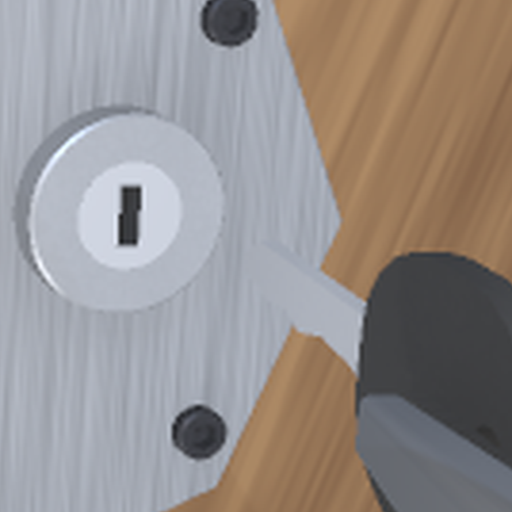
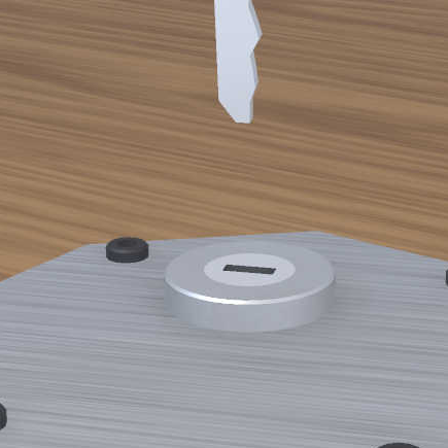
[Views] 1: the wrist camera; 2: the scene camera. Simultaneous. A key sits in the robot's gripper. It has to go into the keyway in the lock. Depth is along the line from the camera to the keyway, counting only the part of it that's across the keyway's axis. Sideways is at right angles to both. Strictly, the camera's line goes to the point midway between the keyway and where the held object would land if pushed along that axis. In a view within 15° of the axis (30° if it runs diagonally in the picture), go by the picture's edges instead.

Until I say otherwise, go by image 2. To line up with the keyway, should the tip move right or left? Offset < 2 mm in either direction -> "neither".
neither
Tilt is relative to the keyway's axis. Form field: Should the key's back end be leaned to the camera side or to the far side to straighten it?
The back end should be leaned 8.3° to the far side.
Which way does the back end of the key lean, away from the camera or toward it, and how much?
Toward the camera, 8.3 degrees.
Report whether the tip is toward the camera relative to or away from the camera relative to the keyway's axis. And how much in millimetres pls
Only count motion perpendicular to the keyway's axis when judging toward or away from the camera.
away, 2.4 mm
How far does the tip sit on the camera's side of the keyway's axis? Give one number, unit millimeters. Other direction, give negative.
-2.4
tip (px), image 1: [253, 262]
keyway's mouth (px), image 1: [129, 215]
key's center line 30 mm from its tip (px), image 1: [413, 383]
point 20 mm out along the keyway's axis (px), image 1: [229, 272]
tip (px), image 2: [244, 119]
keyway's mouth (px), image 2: [249, 269]
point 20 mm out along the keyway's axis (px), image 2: [248, 127]
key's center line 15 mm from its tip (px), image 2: [240, 14]
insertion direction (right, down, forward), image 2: [0.02, 0.94, 0.35]
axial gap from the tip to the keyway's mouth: 20.4 mm
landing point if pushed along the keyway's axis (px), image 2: [245, 263]
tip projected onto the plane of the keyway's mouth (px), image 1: [148, 205]
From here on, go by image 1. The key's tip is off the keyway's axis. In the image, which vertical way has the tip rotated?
Up
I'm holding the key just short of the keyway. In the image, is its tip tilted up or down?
Up
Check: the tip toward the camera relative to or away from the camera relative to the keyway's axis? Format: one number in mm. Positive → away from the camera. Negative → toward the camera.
1.4
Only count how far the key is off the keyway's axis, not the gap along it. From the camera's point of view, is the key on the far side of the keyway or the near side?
The far side
